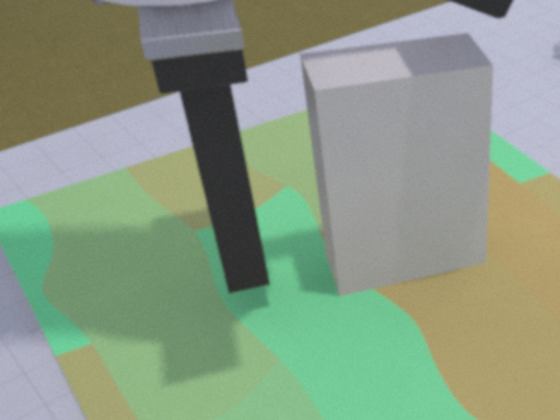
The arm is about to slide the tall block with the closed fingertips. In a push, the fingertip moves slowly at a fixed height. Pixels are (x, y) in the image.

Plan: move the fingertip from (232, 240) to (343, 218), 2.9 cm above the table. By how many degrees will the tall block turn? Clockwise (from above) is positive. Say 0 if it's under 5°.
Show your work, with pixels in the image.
In the image, it goes mostly right.
The center of mass is at (402, 168). Projected to the push's height, it's at (403, 205).
The push's line passes through the center of mass.
Pushing right, through the center of mass, slides it with almost no turn.
Answer: 0
